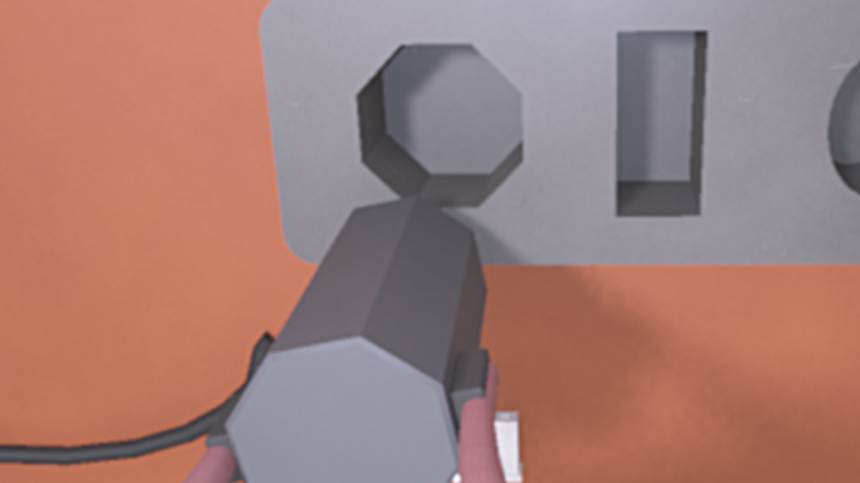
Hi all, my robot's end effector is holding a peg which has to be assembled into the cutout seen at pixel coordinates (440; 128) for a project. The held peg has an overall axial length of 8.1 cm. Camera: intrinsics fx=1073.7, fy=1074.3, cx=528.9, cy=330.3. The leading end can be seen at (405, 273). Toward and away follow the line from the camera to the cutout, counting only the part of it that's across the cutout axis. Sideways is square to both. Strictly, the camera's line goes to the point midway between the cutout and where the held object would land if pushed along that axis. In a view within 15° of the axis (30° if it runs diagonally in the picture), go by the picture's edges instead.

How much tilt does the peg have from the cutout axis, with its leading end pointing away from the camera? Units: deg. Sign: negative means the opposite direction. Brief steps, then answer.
Leading end at (405, 273)
50 mm back along its center line: (372, 366)
If it were straight, that would be at (360, 367)
The difference has a component of 6.9 px towards the camera
At about 4.95 px/mm, that's 6.9 / 4.95 = 1.4 mm
Its rear end leans asin(1.4 / 50) = 2° that way, so its leading end points away from the camera
=> 2

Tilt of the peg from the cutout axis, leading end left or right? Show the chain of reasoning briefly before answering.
Leading end at (405, 273)
50 mm back along its center line: (372, 366)
If it were straight, that would be at (360, 367)
The difference has a component of 10.3 px right
At about 5.58 px/mm, that's 10.3 / 5.58 = 1.8 mm
Its rear end leans asin(1.8 / 50) = 2° that way, so its leading end points left
=> Left

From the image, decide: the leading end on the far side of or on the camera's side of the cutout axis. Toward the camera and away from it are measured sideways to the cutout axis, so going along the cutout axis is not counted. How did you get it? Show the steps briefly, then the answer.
Leading end at (405, 273), cutout at (440, 128)
Gap along the axis ≈ 9.6 mm
Pushed straight in, it lands at (412, 259)
Its miss has a component of 128.3 px away from the camera
Scale that way ≈ 4.22 px/mm
Offset = 128.3 / 4.22 = 30.4 mm
=> Far side

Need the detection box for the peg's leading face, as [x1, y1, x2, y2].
[330, 200, 481, 343]

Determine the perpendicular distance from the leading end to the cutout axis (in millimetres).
31.5 mm
